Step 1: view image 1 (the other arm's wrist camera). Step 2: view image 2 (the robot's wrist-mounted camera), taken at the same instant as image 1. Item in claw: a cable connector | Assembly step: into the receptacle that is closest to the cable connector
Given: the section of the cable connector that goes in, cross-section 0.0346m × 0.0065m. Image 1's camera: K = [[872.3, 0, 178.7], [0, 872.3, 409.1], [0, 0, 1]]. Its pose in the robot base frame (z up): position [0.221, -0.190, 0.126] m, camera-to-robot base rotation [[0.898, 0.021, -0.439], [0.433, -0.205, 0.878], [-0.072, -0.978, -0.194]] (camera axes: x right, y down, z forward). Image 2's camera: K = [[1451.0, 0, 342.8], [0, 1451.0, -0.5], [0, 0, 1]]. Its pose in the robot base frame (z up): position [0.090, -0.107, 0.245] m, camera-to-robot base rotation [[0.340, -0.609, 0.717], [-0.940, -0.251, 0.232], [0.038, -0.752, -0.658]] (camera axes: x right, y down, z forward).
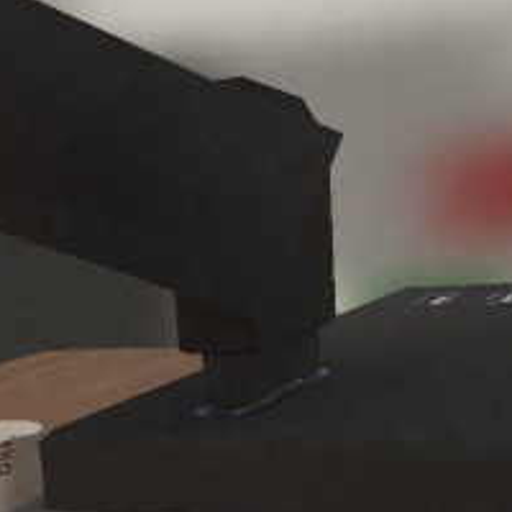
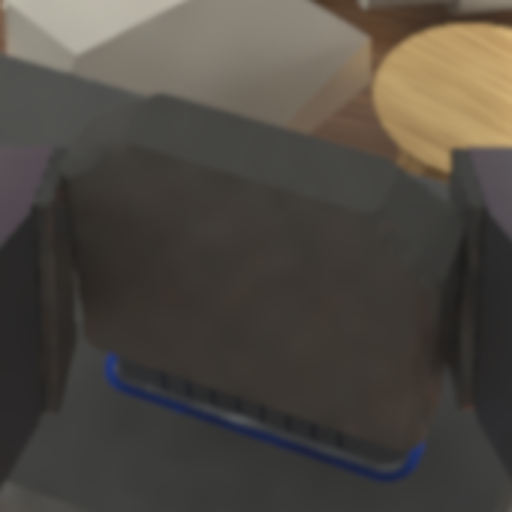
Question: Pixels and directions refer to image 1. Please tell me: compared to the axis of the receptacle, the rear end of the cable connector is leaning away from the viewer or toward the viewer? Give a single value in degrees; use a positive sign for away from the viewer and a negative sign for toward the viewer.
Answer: 0
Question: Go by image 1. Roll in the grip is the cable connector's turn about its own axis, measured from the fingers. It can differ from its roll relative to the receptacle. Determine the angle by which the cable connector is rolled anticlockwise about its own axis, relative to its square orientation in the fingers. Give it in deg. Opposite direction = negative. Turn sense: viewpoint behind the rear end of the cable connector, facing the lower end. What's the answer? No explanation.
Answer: -22
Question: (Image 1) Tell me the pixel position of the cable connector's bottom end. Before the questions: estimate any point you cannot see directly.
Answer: (268, 384)
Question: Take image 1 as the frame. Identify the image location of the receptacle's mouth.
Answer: (269, 389)
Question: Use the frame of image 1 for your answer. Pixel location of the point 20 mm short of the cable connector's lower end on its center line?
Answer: (260, 245)
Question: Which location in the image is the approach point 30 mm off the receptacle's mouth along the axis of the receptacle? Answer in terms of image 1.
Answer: (257, 177)
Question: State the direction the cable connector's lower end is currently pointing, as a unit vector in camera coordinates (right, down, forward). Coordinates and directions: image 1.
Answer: [0.08, 0.98, 0.19]
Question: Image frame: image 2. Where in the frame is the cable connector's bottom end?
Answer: (261, 397)
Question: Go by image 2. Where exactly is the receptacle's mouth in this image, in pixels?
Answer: (261, 401)
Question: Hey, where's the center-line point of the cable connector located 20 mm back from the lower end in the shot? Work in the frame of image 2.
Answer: (261, 286)
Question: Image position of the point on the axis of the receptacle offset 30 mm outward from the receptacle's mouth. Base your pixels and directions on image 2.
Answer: (262, 228)
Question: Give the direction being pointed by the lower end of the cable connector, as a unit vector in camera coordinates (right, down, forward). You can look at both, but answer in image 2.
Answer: [-0.03, 0.75, 0.66]
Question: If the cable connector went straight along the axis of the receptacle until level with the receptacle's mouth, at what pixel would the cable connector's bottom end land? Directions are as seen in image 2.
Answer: (261, 401)
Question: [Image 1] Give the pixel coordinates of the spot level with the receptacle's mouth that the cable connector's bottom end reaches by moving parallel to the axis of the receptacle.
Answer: (269, 389)
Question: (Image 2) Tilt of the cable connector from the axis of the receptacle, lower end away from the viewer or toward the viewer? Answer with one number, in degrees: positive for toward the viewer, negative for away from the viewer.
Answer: 0
